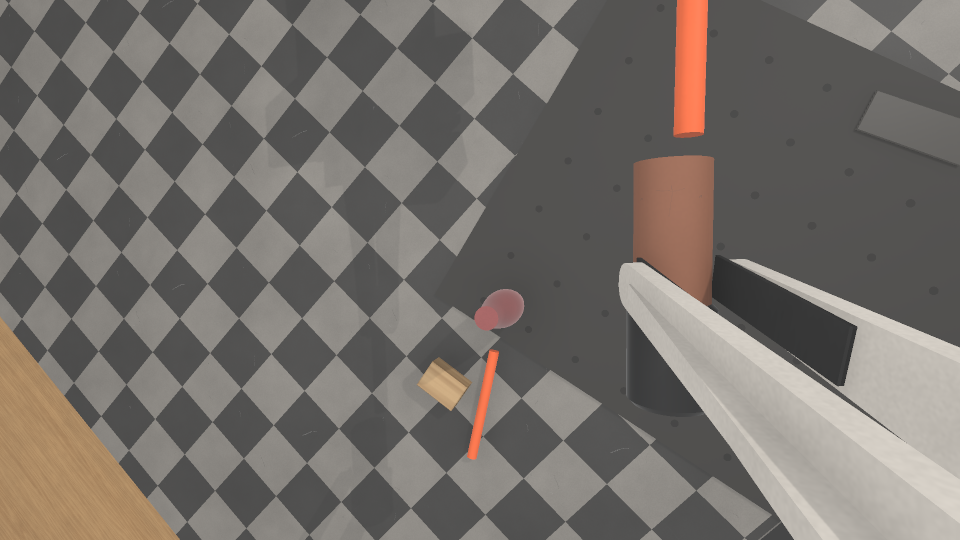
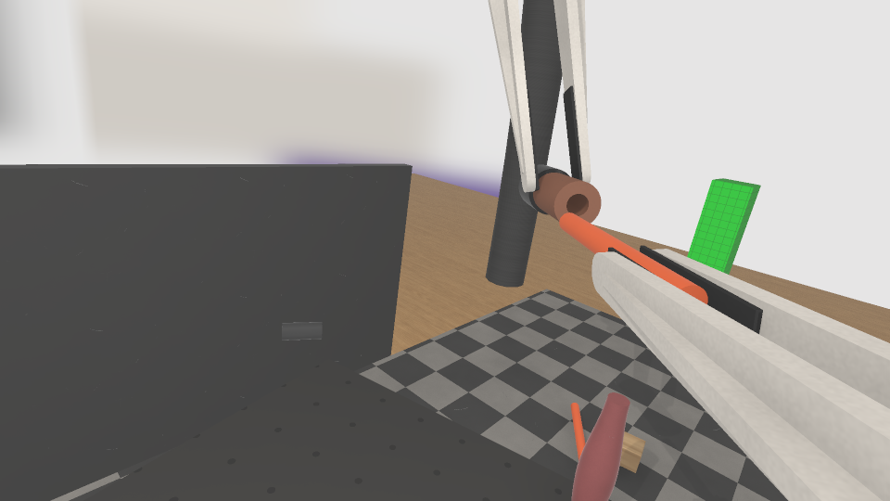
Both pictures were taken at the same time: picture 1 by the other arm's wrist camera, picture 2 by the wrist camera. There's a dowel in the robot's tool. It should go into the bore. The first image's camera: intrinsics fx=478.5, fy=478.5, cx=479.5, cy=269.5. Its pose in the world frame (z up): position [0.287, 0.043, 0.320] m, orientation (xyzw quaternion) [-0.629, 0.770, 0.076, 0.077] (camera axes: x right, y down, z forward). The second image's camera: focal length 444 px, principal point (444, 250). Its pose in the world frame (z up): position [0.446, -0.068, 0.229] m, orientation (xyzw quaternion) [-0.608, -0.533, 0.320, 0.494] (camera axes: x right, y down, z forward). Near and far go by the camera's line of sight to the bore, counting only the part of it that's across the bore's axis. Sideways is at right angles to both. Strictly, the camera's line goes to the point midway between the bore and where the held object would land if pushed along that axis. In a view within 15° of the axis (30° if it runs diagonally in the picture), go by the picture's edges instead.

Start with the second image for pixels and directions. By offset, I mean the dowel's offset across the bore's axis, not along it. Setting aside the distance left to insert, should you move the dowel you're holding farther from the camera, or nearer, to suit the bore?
Farther
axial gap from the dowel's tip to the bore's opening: 6.9 mm
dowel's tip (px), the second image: (568, 222)
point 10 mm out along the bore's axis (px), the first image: (673, 117)
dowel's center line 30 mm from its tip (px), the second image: (600, 243)
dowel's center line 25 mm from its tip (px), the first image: (691, 26)
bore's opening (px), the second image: (577, 205)
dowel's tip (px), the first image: (688, 134)
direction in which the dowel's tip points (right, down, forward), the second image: [-0.03, -0.26, 0.97]
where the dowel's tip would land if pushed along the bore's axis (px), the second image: (562, 218)
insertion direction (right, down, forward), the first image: [0.02, 1.00, 0.07]

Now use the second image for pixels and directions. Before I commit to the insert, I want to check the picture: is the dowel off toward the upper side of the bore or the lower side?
It's off toward the lower side in the picture.
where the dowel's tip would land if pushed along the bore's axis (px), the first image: (688, 164)
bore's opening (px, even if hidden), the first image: (672, 161)
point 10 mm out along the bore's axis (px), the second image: (587, 209)

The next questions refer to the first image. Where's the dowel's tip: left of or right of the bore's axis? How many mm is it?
right, 3.4 mm

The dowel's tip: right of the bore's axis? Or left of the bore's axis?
right

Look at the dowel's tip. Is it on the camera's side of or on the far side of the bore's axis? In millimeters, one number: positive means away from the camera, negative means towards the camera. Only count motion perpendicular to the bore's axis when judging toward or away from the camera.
6.2

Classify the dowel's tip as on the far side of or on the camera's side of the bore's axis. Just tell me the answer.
far side
